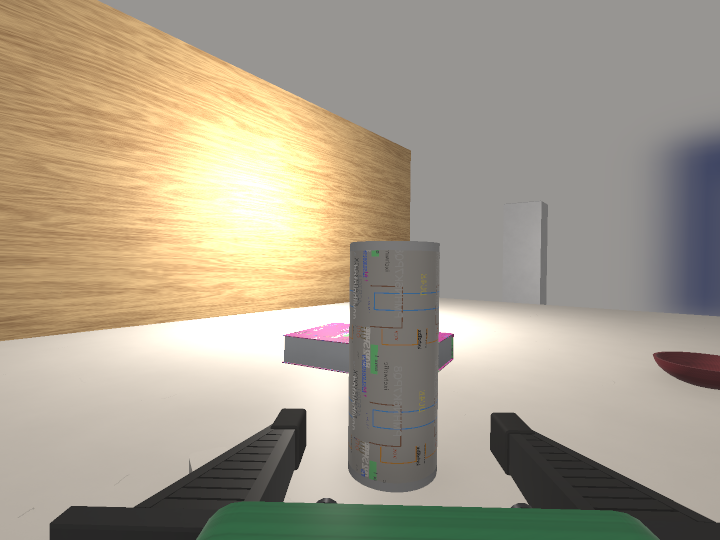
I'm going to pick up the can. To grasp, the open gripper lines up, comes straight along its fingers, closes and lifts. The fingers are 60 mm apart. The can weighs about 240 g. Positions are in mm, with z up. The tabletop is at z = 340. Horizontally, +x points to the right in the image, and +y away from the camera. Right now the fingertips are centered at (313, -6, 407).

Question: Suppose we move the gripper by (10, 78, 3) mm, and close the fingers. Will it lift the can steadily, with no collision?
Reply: No.
